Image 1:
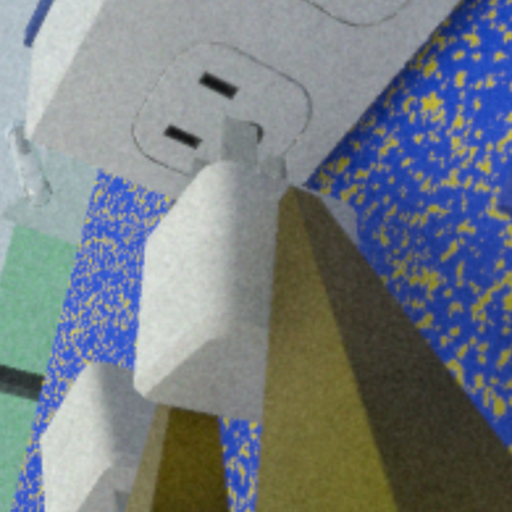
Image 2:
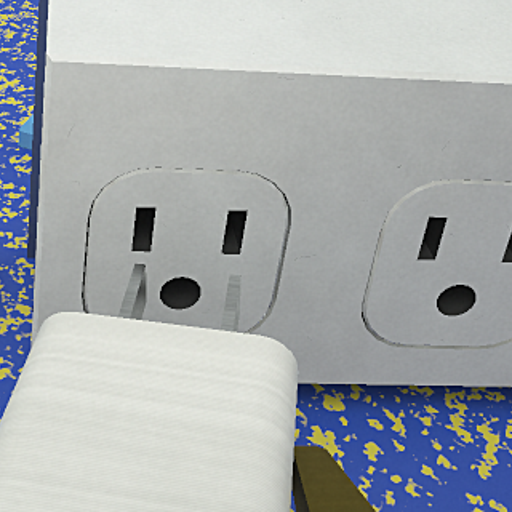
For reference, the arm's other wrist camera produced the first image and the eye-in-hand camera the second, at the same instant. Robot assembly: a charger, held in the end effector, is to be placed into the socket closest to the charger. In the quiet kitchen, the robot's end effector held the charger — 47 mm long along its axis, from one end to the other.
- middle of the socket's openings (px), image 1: (223, 122)
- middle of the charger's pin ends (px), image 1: (246, 151)
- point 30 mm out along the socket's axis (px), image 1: (246, 228)
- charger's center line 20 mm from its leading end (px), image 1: (247, 240)
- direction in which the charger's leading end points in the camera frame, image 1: [0.02, -0.85, 0.52]
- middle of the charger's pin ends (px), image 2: (187, 316)
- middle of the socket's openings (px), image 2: (185, 260)
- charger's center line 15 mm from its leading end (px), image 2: (169, 398)
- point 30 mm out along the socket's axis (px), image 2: (216, 432)
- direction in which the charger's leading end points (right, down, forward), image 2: [0.20, -0.42, 0.89]
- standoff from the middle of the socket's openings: 7 mm
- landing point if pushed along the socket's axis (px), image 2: (181, 284)
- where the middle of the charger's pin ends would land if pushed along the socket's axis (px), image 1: (241, 131)

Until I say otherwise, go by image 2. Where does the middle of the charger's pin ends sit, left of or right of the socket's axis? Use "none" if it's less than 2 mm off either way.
none

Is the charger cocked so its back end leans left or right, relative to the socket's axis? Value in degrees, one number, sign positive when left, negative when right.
+15

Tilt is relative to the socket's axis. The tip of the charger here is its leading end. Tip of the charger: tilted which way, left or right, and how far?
15° to the right

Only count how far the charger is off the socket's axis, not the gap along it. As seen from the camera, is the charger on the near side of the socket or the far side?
far

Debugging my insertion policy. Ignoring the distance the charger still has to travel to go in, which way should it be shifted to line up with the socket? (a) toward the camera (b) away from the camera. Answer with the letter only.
a

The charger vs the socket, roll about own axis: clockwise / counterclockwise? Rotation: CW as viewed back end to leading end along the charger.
counterclockwise

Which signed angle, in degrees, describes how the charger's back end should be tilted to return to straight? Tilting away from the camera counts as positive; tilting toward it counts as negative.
+4°

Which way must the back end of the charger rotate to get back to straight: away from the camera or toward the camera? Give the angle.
Away from the camera, 4°

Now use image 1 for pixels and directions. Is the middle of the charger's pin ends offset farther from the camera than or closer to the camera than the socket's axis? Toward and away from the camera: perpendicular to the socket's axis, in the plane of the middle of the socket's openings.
farther
